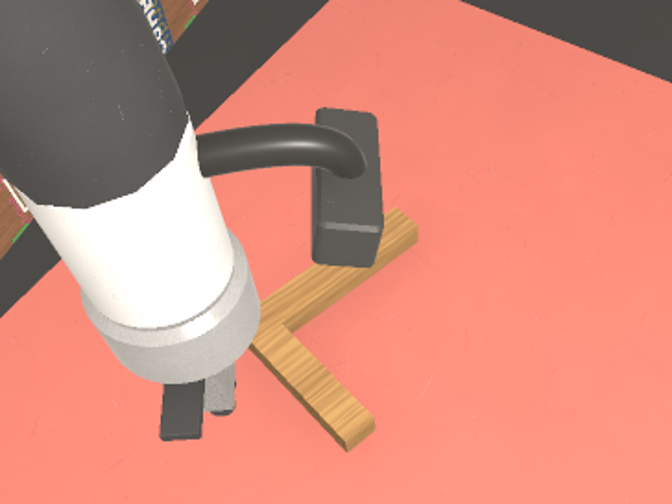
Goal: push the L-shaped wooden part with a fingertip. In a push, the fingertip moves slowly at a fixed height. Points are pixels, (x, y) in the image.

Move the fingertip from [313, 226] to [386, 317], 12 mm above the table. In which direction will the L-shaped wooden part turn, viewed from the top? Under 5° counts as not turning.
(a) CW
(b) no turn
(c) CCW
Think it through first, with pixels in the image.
In the image, it goes mostly down.
The center of mass is at [323, 319].
The push's line passes right of the center of mass.
Pushing down, right of the center of mass, turns it clockwise.
Answer: a
